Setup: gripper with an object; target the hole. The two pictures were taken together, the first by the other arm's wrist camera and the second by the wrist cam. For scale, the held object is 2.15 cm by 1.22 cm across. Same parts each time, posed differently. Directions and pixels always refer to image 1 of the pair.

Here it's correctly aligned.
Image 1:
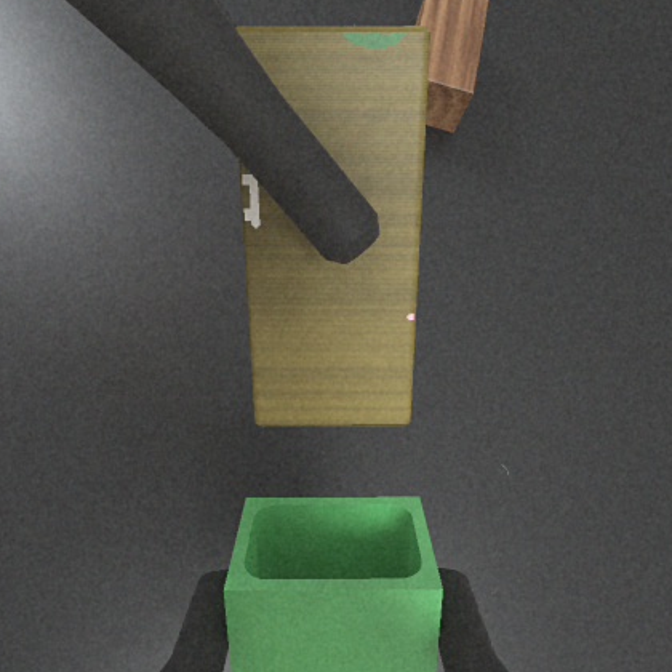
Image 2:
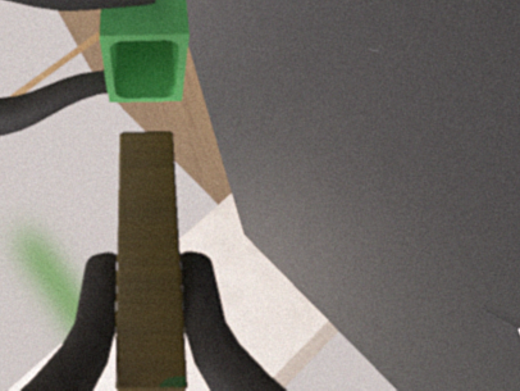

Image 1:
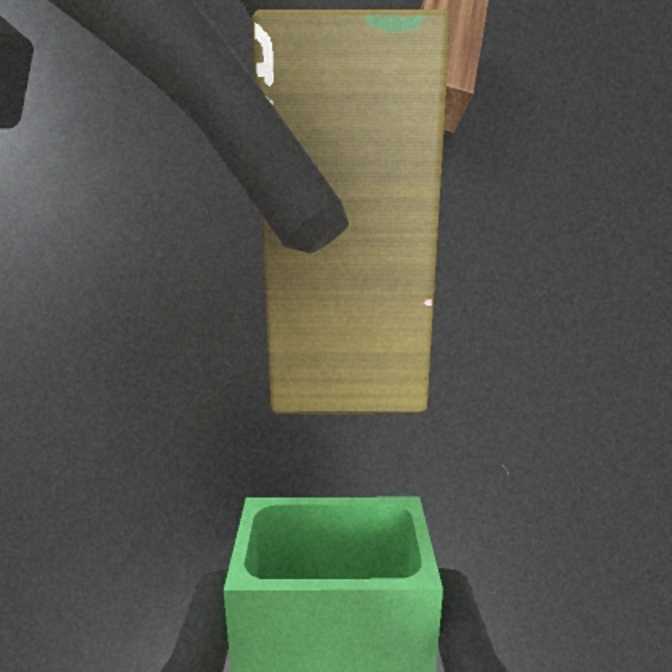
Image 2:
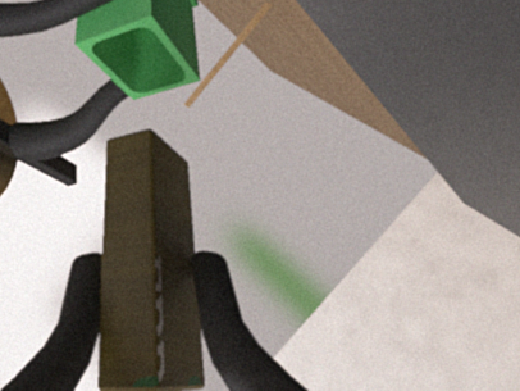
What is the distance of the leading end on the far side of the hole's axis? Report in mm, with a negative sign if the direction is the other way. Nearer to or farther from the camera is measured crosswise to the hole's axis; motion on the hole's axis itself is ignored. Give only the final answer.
+0.7

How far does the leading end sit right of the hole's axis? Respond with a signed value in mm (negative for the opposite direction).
+2.3

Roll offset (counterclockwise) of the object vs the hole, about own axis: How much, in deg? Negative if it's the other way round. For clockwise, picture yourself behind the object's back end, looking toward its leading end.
0

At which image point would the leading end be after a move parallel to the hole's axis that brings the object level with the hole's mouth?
(347, 535)

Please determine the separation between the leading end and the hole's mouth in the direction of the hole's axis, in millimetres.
25.0 mm
